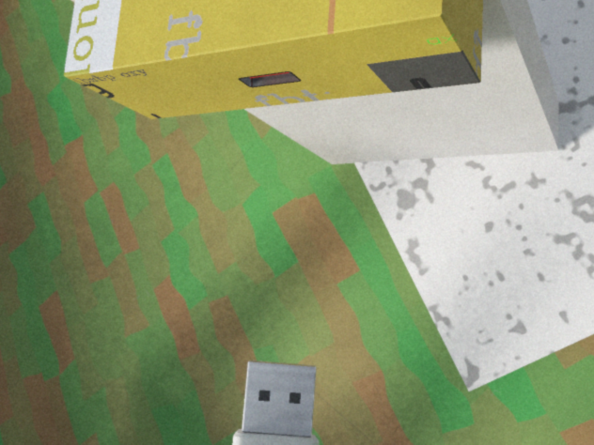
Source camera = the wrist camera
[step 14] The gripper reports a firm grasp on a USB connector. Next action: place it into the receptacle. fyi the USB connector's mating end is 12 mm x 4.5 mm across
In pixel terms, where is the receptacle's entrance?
(269, 79)
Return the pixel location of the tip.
(282, 362)
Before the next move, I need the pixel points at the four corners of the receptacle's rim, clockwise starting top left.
(239, 78), (289, 71), (300, 80), (250, 86)
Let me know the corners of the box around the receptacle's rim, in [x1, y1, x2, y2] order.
[239, 71, 300, 86]
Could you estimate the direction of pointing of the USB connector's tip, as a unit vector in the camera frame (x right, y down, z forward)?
[0.08, -0.97, 0.22]
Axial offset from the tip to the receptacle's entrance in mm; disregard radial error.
58.3 mm
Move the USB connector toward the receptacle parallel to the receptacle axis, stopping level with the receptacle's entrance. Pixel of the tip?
(306, 56)
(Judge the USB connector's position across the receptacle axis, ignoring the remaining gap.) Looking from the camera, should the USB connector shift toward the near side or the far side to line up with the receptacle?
Far side
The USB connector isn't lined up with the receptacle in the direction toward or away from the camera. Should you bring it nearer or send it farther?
Farther
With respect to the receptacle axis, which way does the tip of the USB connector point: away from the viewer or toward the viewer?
Away
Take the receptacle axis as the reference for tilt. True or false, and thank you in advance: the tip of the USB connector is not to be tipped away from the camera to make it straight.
True
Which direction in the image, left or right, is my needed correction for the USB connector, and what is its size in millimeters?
Left, 7.1 mm
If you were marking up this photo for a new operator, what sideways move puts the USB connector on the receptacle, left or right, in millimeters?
Left, 7.1 mm
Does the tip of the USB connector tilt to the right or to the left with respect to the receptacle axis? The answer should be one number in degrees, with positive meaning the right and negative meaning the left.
0.1
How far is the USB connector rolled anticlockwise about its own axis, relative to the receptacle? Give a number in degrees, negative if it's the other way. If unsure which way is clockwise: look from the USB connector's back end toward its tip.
-29.0
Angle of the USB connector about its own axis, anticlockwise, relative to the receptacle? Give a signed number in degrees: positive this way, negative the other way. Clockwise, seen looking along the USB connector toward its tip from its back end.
-29.0
